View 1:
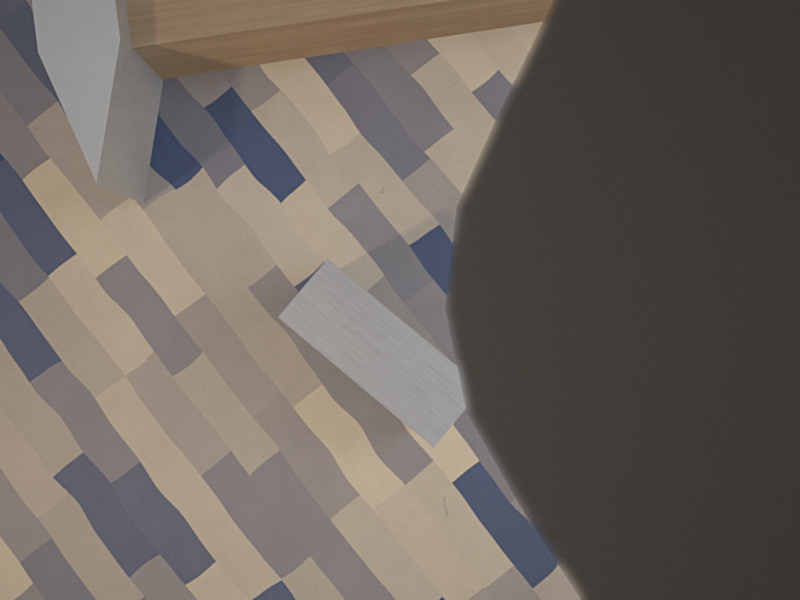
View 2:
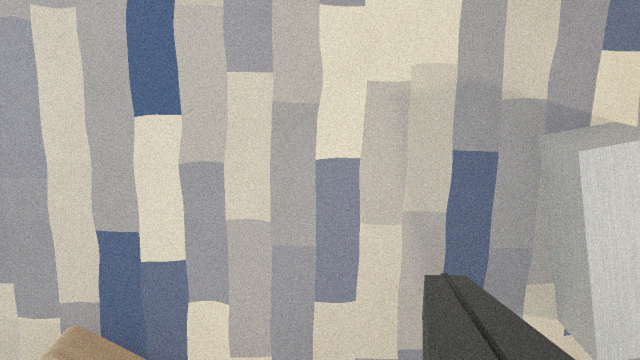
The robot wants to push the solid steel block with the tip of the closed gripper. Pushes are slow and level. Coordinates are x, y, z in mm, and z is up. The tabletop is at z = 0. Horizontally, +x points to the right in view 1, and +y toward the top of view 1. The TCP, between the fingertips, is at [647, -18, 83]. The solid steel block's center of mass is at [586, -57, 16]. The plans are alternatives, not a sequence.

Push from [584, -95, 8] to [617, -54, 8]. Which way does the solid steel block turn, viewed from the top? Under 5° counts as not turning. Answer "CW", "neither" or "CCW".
CCW

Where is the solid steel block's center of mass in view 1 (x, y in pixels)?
[381, 349]

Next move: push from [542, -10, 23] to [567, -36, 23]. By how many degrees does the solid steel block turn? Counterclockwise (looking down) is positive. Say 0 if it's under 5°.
0

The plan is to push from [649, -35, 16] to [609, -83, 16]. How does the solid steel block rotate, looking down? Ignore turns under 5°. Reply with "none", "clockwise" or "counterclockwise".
clockwise

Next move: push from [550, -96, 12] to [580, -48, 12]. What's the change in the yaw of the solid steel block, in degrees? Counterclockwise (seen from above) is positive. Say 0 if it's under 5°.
-29

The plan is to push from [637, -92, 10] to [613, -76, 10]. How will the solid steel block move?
It slides along with almost no turn.

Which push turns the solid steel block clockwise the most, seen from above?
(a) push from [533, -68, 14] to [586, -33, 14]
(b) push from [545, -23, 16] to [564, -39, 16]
(a)
